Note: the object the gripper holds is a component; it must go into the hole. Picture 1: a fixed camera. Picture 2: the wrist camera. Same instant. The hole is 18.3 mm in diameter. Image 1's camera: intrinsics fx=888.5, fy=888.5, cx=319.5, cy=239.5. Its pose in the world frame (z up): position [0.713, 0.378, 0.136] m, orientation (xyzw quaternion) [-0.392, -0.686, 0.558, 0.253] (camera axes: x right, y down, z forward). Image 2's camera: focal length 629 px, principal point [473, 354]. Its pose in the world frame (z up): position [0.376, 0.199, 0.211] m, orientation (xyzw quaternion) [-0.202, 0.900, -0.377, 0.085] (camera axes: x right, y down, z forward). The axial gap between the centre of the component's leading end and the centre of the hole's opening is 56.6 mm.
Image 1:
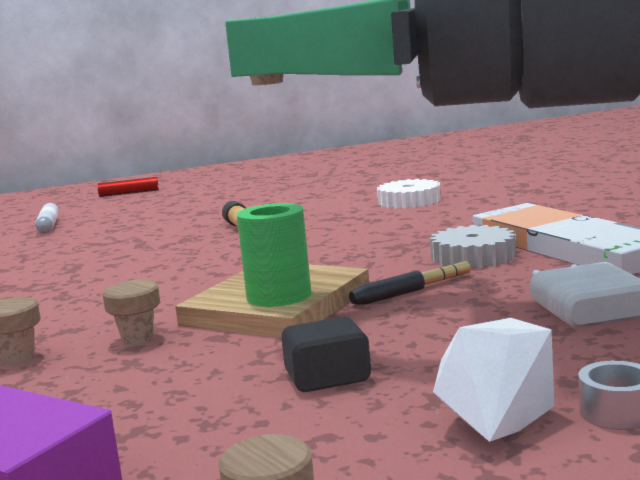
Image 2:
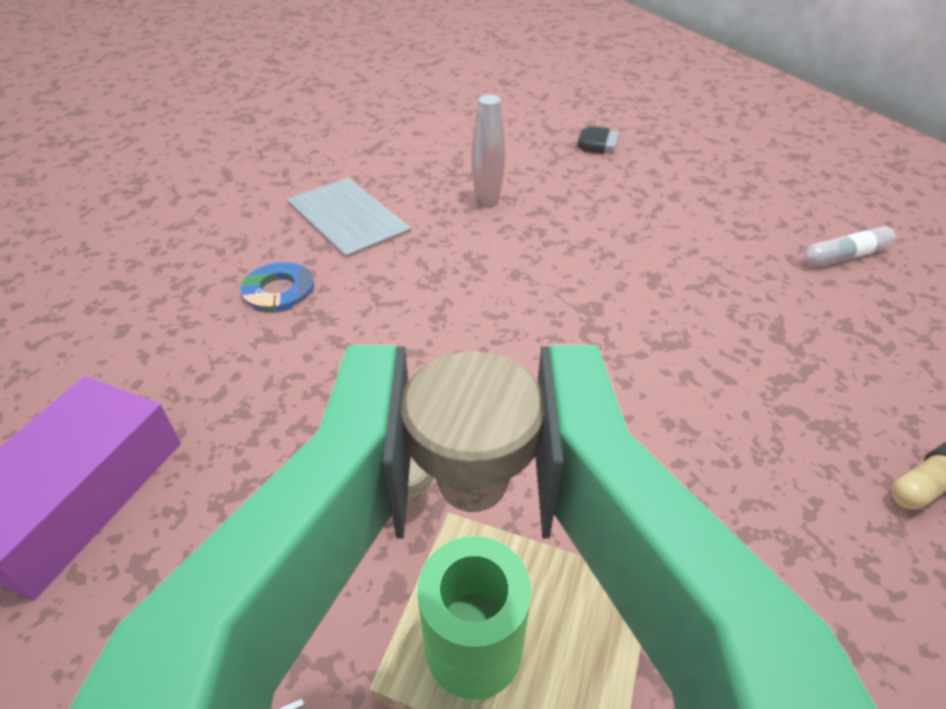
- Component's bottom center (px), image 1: [267, 83]
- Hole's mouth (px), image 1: [269, 210]
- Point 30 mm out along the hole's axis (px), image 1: [262, 144]
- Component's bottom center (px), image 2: [473, 482]
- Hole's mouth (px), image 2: [474, 587]
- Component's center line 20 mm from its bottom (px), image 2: [473, 416]
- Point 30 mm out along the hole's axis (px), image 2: [474, 529]
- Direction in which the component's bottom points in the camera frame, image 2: [0.00, 0.71, 0.70]
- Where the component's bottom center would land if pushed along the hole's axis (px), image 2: [473, 606]
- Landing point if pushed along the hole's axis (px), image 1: [280, 210]

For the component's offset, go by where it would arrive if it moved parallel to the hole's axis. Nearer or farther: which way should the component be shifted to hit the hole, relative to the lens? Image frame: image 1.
Farther

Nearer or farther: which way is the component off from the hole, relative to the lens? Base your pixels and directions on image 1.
Nearer

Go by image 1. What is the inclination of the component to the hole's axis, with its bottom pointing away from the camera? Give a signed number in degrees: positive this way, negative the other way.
0.0

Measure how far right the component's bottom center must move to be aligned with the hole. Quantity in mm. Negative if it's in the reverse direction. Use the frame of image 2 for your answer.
0.3

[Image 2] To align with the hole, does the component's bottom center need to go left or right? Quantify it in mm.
Right, 0.3 mm
